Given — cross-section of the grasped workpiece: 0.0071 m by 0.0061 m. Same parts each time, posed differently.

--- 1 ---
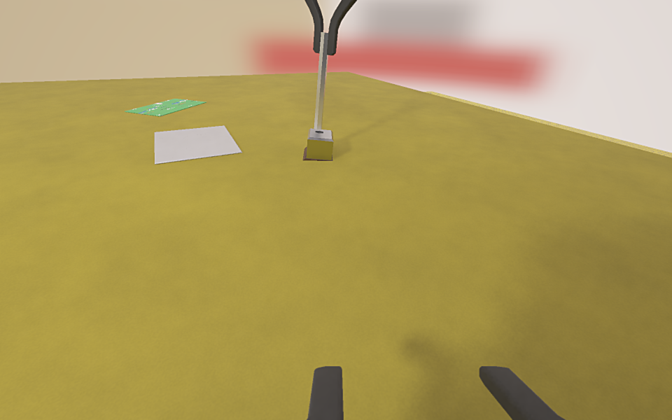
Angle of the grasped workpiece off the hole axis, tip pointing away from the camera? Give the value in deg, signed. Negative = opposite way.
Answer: 0.0
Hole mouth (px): (319, 132)
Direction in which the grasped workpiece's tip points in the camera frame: [-0.11, 0.86, 0.49]
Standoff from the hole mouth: 3 mm

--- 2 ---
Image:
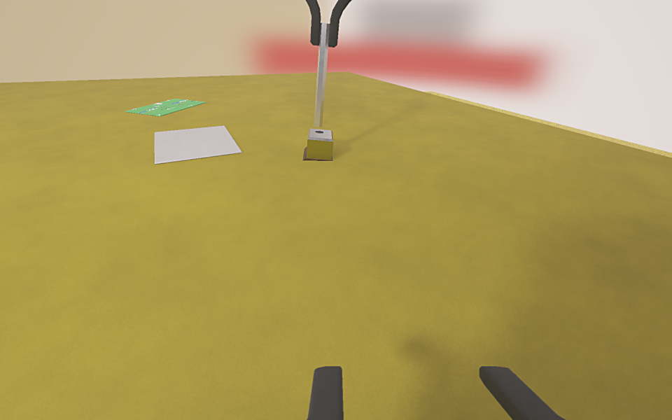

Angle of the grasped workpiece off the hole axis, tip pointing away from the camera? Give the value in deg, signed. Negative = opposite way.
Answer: -2.0
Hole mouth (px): (319, 132)
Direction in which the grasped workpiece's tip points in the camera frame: [-0.10, 0.88, 0.46]
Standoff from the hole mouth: 9 mm

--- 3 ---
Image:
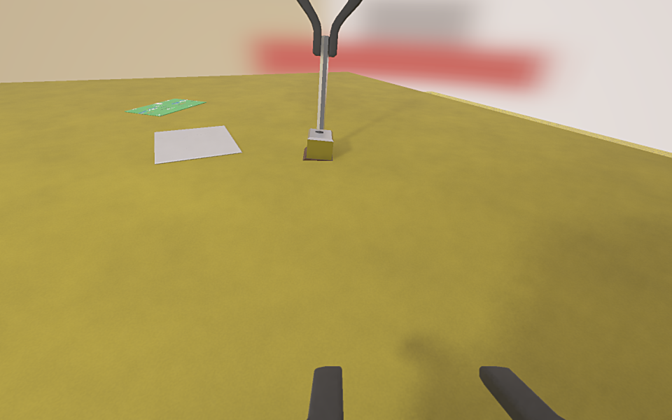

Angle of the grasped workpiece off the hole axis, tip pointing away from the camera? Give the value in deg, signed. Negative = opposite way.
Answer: -11.8
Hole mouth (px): (319, 132)
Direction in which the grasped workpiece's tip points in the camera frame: [-0.07, 0.95, 0.31]
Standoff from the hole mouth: 2 mm

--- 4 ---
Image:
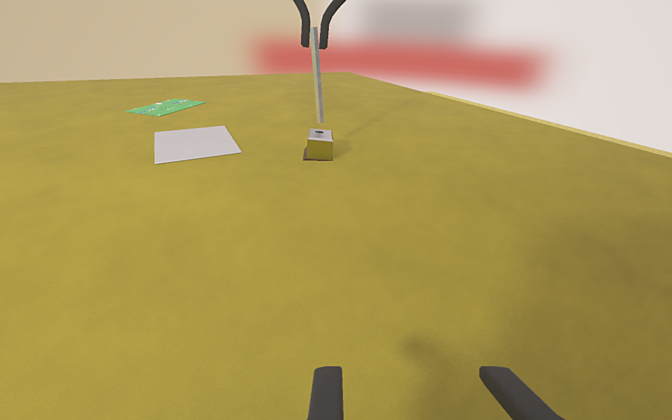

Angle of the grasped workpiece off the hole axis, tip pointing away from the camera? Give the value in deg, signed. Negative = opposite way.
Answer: -4.7
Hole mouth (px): (319, 132)
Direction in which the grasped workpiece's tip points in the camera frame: [0.05, 0.90, 0.43]
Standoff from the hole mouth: 6 mm
